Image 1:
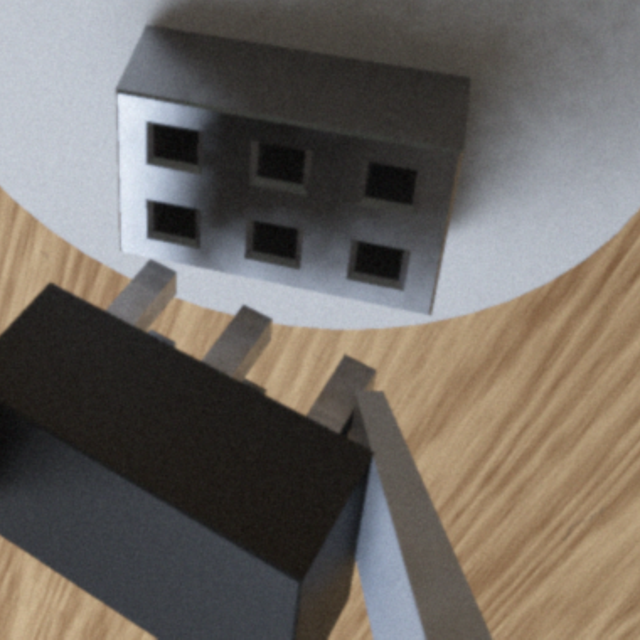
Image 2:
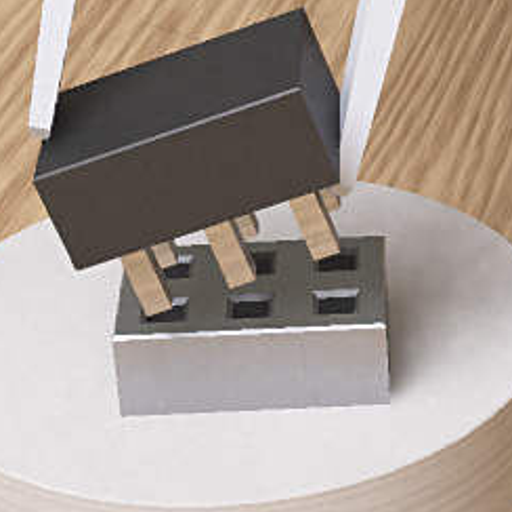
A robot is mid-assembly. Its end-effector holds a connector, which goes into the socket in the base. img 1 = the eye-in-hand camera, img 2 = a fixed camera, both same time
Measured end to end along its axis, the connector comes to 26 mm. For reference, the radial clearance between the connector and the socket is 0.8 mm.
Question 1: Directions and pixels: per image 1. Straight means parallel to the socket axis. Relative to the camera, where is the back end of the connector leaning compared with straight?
Away from the camera
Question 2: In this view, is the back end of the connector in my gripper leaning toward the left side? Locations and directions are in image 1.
Yes
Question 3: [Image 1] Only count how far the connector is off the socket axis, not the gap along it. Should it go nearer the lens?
Yes
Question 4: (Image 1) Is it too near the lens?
No
